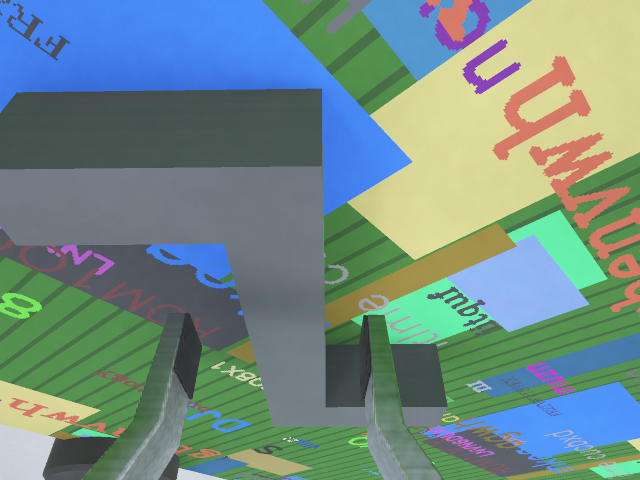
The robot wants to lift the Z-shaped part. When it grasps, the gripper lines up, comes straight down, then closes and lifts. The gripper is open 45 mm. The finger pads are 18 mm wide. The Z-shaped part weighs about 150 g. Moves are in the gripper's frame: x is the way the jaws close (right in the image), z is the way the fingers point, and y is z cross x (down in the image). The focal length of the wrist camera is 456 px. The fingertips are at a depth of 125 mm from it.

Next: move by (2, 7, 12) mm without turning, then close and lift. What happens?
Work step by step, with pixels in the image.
Open fingertips: (215, 305) and (363, 307)
Their height above the table: 24 mm
Way in: clear.
The fingers overlap it by 5 mm from their tips.
Width at the pads: 23 mm
Once gripped, the pads press on it head-on.
Weight: about 150 g
Center of mass: (290, 309), 17 mm horizontally from the middle of where it's gripped
The pads can hold that.
Answer: It's held firmly, and lifts cleanly.
